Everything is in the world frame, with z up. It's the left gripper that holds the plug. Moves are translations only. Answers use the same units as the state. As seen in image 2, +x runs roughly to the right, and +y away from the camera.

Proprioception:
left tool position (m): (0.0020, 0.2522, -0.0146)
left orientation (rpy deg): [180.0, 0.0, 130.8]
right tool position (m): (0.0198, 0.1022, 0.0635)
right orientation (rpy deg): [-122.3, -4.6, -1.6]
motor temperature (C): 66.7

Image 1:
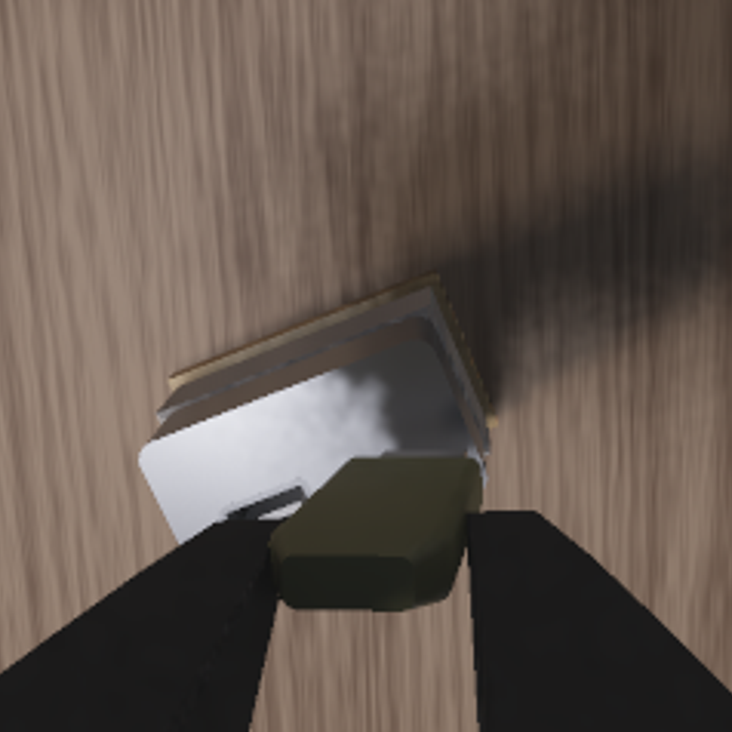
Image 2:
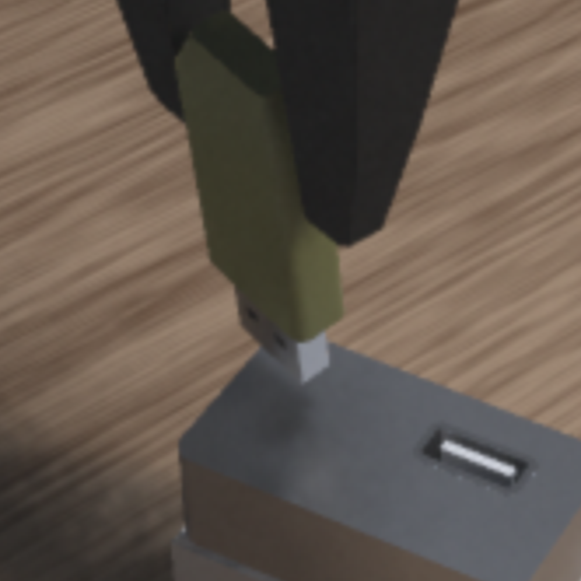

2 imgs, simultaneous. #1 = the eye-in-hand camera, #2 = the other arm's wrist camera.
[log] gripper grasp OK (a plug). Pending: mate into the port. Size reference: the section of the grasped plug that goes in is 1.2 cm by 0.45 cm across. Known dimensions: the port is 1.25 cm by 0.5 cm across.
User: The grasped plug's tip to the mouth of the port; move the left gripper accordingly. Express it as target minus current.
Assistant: (0.0230, -0.0118, -0.0074)
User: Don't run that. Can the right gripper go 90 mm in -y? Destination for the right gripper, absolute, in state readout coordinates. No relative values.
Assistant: (0.0198, 0.0122, 0.0635)
